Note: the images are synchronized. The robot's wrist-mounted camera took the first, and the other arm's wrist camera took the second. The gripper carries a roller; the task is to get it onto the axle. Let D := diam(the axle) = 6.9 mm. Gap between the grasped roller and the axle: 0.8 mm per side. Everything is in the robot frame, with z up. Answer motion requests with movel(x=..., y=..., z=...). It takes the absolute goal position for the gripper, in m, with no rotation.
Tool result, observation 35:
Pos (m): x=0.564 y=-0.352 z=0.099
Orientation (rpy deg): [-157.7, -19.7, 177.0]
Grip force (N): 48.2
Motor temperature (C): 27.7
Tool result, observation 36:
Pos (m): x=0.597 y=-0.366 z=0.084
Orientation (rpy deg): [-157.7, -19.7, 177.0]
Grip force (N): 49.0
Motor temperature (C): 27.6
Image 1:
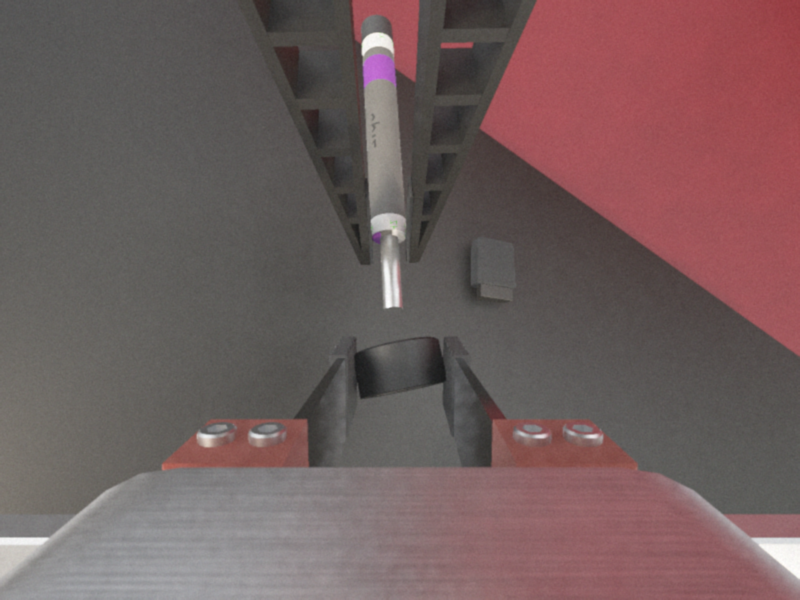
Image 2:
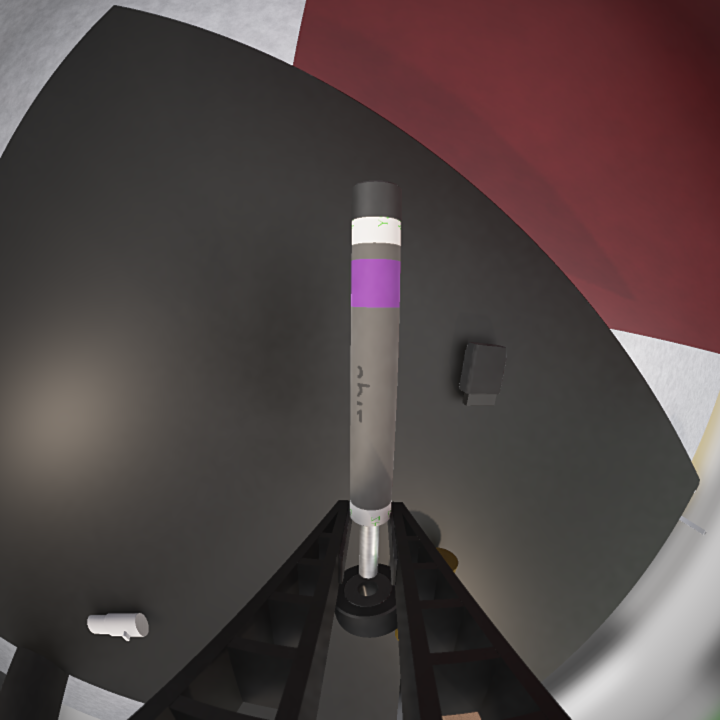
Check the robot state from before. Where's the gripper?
x=0.597 y=-0.366 z=0.084

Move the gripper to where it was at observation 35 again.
movel(x=0.564, y=-0.352, z=0.099)

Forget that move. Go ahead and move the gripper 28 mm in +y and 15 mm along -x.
movel(x=0.582, y=-0.338, z=0.084)
